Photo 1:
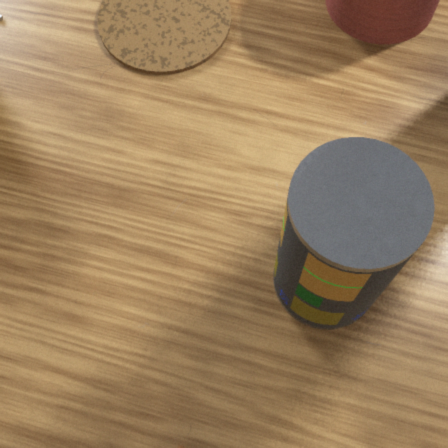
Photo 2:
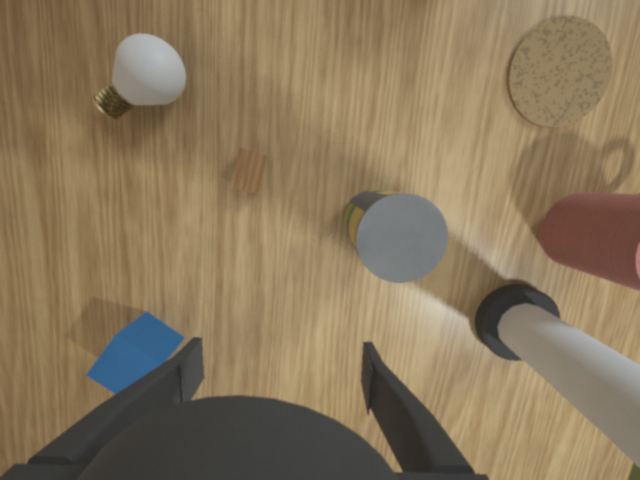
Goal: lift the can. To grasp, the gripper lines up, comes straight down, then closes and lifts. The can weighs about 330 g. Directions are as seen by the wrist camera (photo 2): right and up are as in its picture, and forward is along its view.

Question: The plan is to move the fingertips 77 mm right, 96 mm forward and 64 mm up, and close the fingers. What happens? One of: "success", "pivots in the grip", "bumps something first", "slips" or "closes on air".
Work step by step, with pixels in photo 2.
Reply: Open fingertips: (345, 231) and (440, 234)
Their height above the table: 95 mm
Way in: clear.
The fingers overlap it by 27 mm from their tips.
Width at the pads: 65 mm
Once gripped, the pads press on it head-on.
Weight: about 330 g
Center of mass: (383, 226), 0 mm horizontally from the middle of where it's gripped
The pads can hold that.
Answer: success

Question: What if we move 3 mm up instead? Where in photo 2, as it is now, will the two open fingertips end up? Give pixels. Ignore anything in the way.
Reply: (203, 352) and (361, 356)

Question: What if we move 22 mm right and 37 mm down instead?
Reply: (249, 433) and (407, 436)

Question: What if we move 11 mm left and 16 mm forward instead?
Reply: (195, 345) and (337, 349)

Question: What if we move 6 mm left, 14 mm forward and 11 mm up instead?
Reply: (201, 325) and (346, 329)
